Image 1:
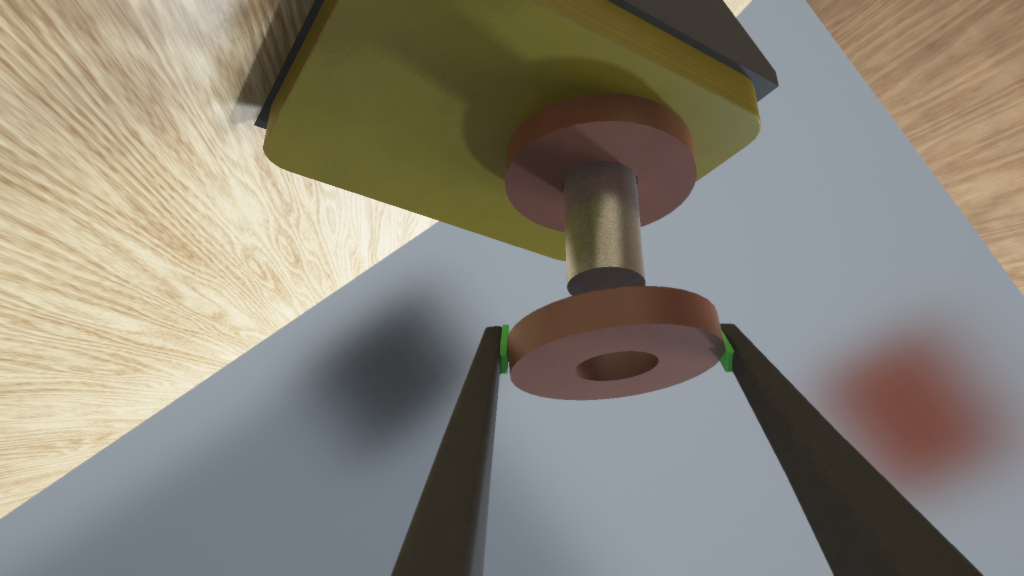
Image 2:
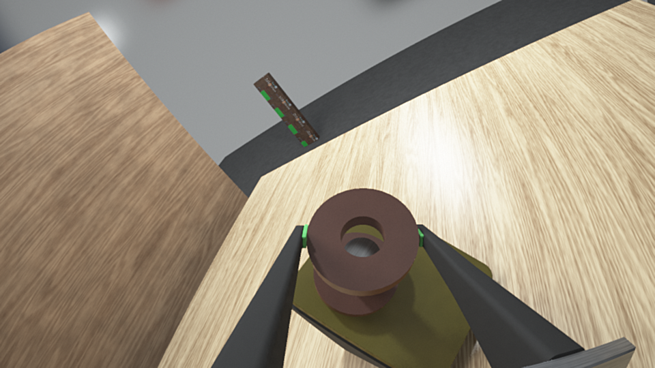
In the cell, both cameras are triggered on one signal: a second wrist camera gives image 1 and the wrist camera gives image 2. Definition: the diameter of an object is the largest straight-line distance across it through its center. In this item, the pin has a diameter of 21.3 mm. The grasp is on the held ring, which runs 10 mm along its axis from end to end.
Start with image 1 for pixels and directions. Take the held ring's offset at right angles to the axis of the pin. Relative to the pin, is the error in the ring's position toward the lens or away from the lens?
Away from the lens
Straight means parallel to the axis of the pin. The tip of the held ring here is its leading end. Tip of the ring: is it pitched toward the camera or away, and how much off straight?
Toward, 2.9°
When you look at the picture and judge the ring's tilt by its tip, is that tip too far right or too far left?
The tip is too far left.
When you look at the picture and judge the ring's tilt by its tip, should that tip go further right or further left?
The tip should go further right.
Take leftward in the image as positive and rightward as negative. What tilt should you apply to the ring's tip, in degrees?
-4.9°
